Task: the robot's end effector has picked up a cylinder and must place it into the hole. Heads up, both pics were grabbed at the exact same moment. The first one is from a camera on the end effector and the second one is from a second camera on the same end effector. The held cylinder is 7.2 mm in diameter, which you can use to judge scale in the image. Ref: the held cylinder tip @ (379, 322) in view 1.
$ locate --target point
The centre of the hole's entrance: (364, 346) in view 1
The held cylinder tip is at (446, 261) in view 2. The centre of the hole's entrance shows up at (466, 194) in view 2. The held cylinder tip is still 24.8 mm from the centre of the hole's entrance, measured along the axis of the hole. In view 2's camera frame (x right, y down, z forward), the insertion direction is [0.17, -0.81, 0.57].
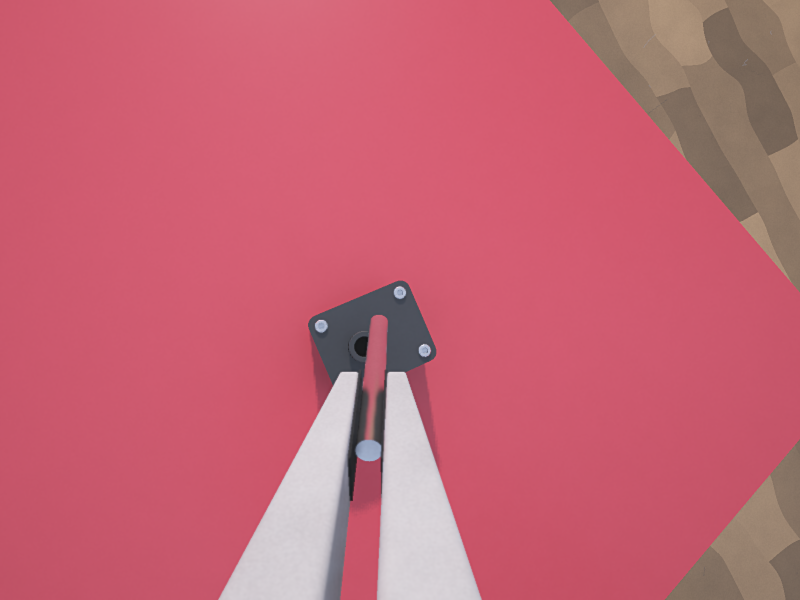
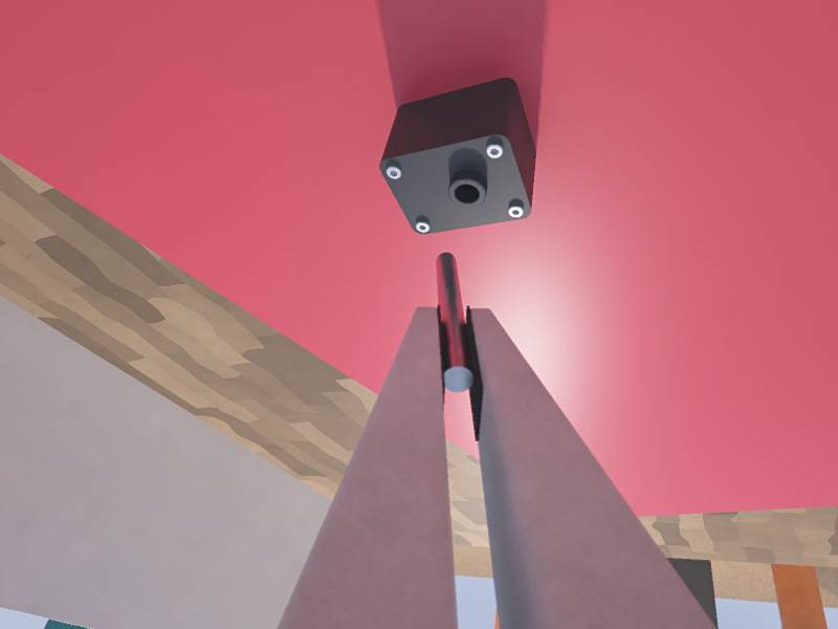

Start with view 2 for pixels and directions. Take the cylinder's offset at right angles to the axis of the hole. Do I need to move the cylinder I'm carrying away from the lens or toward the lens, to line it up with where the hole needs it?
I need to move it toward the lens.
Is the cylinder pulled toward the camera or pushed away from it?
pushed
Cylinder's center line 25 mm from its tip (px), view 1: (376, 355)
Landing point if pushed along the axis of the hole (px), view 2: (455, 212)
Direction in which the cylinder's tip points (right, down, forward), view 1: [0.00, -0.41, 0.91]
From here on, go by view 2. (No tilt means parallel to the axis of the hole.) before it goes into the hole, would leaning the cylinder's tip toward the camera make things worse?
no
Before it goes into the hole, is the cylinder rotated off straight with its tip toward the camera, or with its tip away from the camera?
It's rotated with its tip away from the camera.
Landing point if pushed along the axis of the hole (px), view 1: (372, 324)
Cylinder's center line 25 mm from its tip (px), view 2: (448, 290)
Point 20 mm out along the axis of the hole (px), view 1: (369, 347)
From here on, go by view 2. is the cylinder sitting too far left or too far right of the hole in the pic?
too far left
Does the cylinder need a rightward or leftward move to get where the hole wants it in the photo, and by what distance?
Rightward, 3 mm
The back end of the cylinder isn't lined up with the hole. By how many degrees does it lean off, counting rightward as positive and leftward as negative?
+6°
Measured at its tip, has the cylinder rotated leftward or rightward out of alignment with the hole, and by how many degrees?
Leftward, 6°
